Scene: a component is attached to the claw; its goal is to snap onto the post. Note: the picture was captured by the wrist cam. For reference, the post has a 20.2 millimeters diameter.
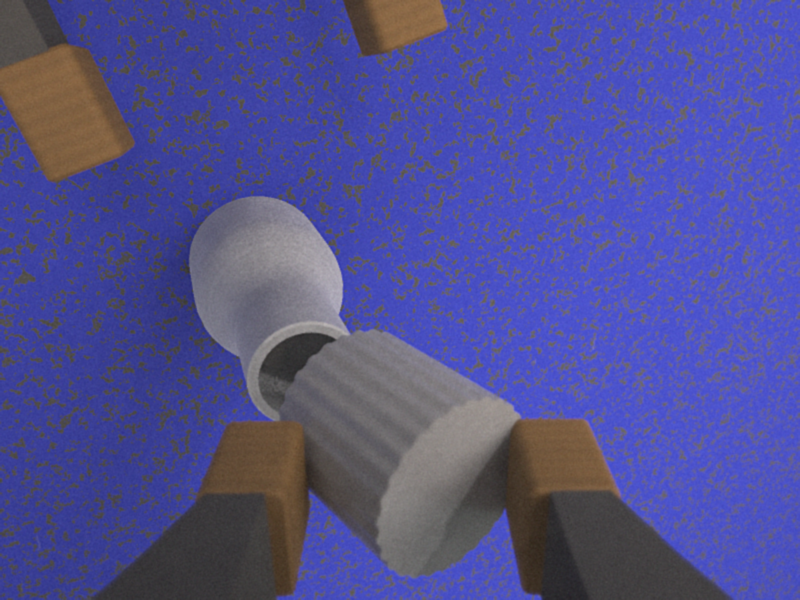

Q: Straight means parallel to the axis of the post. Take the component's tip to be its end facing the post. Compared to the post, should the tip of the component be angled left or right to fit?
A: Right.
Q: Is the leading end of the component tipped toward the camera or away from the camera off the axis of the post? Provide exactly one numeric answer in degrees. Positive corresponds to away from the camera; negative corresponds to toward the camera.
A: -7
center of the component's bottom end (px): [351, 408]
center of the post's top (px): [306, 375]
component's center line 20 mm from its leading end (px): [434, 471]
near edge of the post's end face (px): [285, 330]
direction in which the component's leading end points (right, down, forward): [-0.62, -0.32, 0.72]
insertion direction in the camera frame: [-0.32, -0.38, 0.87]
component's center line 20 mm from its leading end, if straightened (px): [390, 486]
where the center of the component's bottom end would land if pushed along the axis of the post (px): [331, 369]
